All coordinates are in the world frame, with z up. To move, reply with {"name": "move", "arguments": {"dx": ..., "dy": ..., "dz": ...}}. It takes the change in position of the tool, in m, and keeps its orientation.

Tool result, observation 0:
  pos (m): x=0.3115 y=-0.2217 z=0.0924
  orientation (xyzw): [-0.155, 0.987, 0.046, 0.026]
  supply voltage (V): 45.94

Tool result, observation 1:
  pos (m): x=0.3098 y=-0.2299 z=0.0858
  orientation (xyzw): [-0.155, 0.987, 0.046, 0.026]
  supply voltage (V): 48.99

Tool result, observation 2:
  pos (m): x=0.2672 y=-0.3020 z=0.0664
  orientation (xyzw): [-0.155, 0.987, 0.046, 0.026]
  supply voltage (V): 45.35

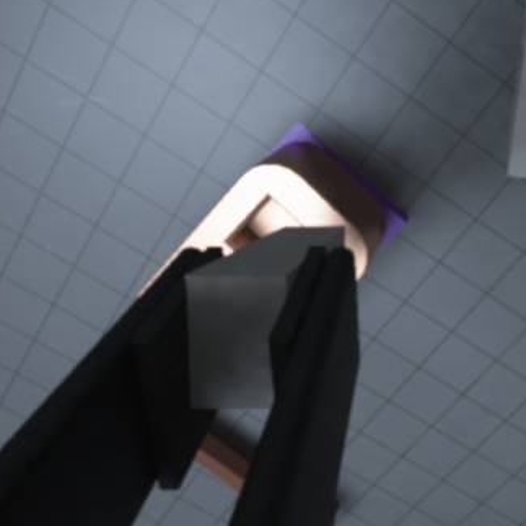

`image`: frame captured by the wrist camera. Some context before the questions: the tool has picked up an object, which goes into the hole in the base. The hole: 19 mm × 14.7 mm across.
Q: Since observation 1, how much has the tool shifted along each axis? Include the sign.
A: x=-0.0426 y=-0.0721 z=-0.0194
